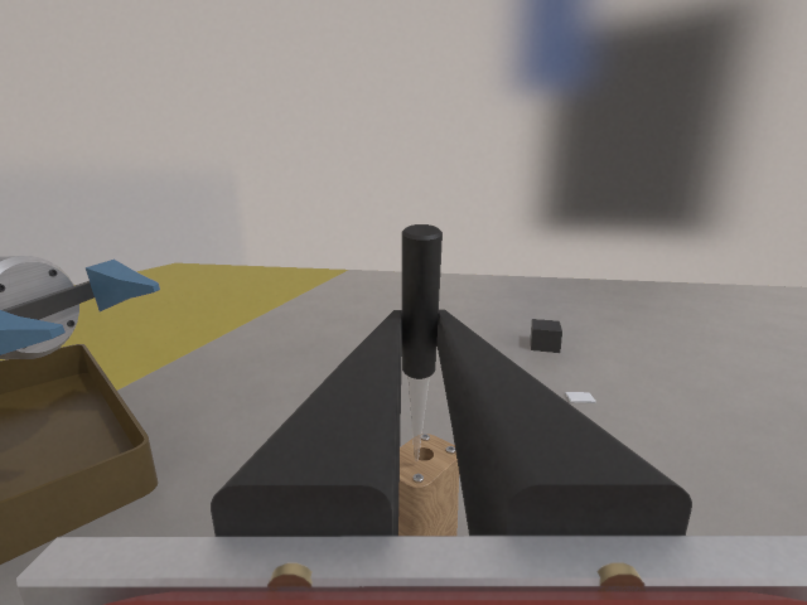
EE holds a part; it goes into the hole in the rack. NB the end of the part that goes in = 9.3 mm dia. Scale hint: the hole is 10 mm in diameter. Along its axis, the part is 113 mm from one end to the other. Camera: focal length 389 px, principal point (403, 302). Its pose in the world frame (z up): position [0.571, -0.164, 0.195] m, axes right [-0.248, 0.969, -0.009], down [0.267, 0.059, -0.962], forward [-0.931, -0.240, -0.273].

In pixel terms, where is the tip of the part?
(416, 460)

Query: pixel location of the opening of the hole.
(423, 454)

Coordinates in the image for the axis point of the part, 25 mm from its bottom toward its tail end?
(417, 422)

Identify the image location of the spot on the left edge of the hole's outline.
(413, 453)

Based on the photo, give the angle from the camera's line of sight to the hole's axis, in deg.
52.9

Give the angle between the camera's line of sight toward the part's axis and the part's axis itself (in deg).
37.9

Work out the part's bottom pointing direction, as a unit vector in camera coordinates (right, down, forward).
[0.00, 0.87, 0.50]

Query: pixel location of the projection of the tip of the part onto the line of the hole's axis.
(423, 449)

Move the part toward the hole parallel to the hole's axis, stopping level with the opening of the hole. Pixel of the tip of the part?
(416, 465)

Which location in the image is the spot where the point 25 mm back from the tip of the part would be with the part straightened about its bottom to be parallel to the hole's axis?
(416, 413)

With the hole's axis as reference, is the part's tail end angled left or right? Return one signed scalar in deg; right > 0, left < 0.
1.1

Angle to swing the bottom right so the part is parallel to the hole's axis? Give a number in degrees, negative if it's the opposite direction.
1.1

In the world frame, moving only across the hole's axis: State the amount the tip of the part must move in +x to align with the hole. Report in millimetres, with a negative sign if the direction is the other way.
-8.9

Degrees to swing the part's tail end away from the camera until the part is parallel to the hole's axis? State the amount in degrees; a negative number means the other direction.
14.1

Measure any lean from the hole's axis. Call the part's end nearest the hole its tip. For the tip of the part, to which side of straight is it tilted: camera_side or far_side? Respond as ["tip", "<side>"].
["tip", "far_side"]

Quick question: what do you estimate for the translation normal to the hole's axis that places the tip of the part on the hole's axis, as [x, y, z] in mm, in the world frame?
[-8.9, 1.7, 0.0]

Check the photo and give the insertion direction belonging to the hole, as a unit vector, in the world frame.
[0.00, 0.00, -1.00]

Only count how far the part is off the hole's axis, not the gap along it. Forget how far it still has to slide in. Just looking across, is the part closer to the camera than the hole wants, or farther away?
closer

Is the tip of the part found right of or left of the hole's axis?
Left

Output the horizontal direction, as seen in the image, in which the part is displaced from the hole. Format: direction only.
left
